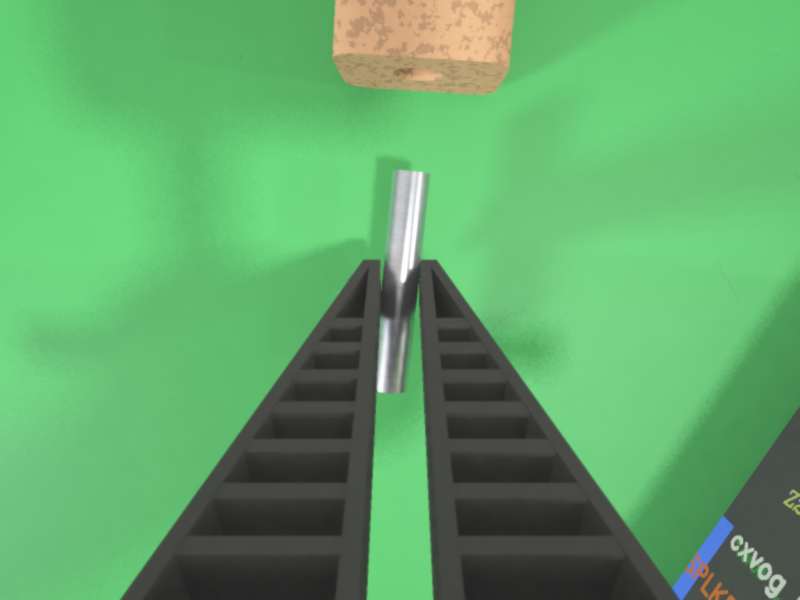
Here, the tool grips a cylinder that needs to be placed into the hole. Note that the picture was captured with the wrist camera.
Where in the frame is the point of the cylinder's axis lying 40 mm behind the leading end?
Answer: (391, 374)
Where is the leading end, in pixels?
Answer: (411, 172)
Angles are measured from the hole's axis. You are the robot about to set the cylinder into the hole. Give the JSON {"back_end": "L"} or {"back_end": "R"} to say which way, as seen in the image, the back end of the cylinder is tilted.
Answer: {"back_end": "L"}
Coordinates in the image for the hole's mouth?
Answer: (418, 74)
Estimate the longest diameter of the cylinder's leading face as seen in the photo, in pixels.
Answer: 37 px
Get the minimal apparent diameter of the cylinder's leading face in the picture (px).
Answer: 3 px
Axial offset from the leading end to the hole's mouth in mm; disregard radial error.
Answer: 17.6 mm
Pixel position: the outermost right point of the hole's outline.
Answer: (439, 76)
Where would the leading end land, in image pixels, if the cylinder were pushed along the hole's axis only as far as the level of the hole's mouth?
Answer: (418, 76)
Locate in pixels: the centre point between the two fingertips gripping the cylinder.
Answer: (400, 279)
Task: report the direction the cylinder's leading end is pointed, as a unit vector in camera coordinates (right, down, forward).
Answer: [0.10, -0.98, -0.15]
